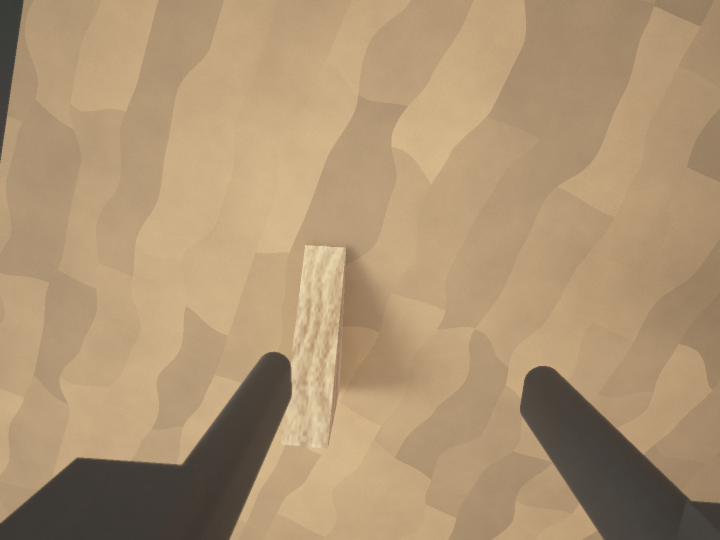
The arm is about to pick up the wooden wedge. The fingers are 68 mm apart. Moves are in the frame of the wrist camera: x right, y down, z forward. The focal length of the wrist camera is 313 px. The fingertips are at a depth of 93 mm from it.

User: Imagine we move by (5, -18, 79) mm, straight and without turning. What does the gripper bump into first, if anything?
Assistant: The wooden wedge
